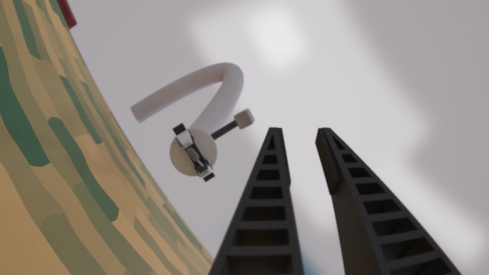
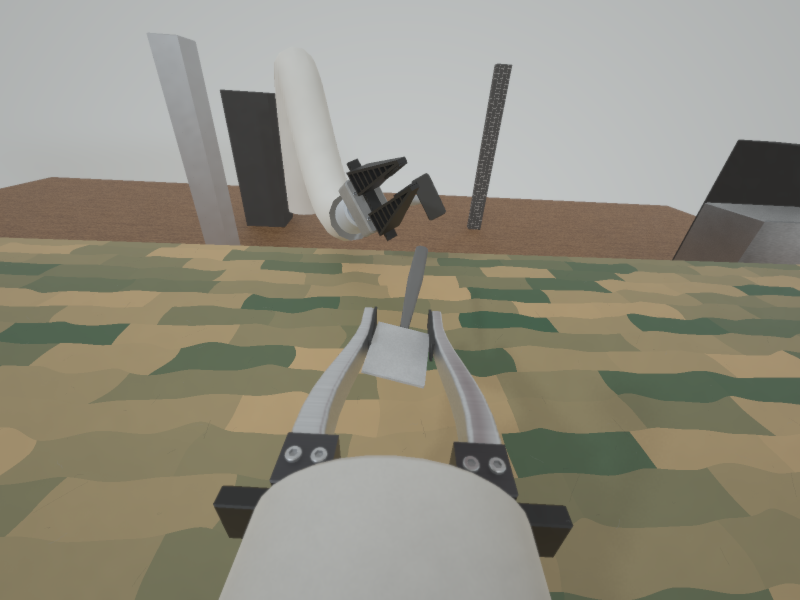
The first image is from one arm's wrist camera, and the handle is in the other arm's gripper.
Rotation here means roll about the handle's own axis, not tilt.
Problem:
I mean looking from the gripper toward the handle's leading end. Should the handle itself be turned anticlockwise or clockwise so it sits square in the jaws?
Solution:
Anticlockwise
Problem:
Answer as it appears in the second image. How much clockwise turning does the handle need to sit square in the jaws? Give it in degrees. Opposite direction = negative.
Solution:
-9
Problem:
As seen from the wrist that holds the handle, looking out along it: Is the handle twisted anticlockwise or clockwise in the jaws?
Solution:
Clockwise
